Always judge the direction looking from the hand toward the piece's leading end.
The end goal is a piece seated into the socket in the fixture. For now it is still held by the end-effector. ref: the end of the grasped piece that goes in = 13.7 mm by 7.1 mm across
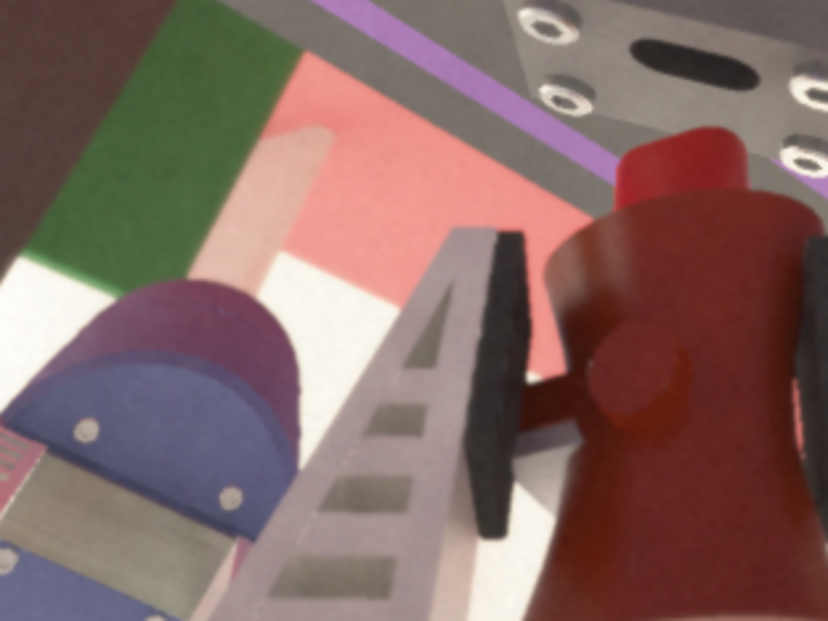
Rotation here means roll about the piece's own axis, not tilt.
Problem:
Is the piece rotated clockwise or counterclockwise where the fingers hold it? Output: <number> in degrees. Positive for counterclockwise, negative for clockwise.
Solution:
26

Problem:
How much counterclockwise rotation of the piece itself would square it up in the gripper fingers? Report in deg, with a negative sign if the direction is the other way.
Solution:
-26
